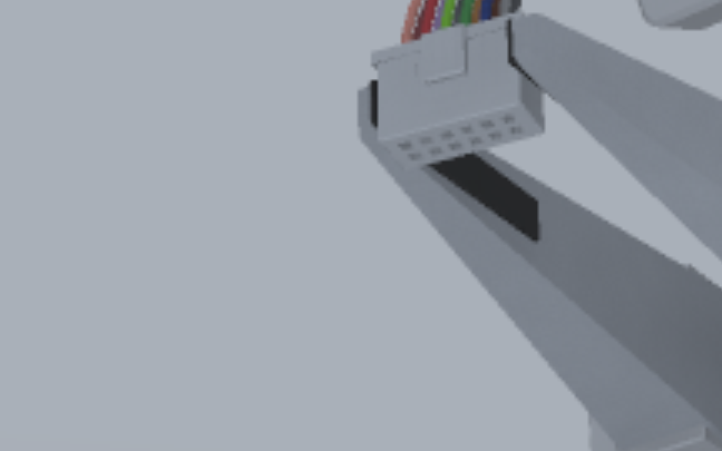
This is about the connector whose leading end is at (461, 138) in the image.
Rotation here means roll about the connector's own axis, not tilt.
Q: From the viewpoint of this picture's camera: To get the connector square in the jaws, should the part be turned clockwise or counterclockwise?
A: Counterclockwise

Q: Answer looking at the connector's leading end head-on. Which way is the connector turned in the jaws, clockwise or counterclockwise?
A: Clockwise

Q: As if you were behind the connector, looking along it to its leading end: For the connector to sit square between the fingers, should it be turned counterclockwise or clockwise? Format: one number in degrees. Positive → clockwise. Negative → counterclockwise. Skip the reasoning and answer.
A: 12

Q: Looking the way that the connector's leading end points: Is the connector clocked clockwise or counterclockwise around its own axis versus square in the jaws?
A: Counterclockwise
